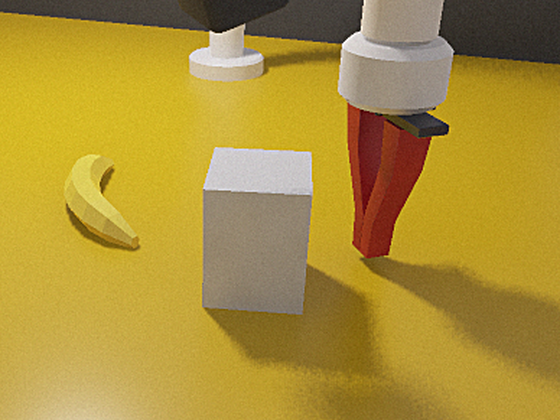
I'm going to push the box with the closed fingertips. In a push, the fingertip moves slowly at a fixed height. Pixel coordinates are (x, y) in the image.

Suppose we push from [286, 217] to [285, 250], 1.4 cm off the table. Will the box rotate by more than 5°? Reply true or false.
true
